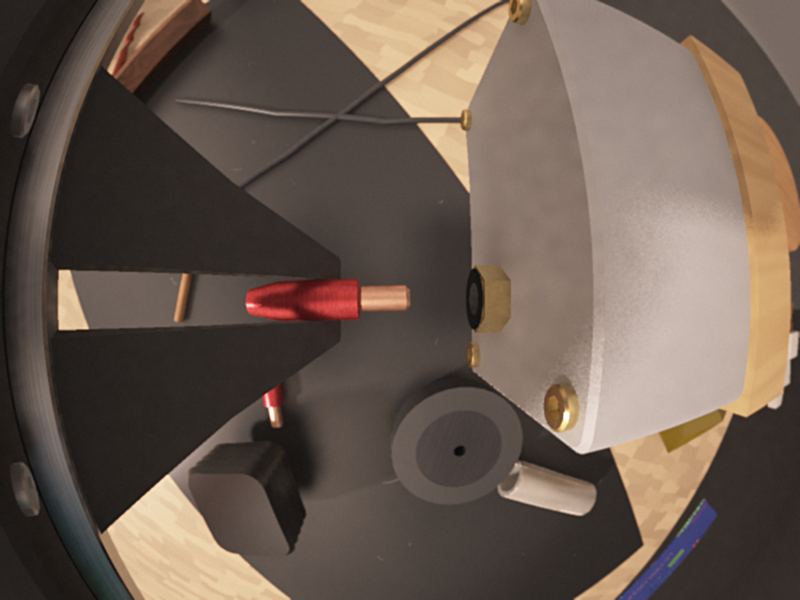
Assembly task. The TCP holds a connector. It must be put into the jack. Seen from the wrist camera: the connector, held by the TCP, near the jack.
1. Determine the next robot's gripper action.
Move the connector 9.1 mm to the near side. Then slide it straight in.

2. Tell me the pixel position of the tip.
x=409, y=297

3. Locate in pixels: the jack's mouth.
x=473, y=299

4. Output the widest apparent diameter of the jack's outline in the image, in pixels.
32 px

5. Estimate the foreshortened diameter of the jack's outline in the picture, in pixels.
9 px

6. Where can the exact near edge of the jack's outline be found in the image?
x=478, y=299

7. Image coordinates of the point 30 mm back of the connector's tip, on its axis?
x=275, y=301

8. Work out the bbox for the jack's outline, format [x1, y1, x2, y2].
[469, 283, 478, 314]

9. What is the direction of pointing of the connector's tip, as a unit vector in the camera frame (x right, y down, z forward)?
[1.00, -0.02, 0.05]

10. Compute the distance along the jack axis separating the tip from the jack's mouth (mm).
11.9 mm

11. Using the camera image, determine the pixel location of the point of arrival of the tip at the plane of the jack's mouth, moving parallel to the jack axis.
x=462, y=297

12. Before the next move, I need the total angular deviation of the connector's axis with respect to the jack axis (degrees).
1 degree
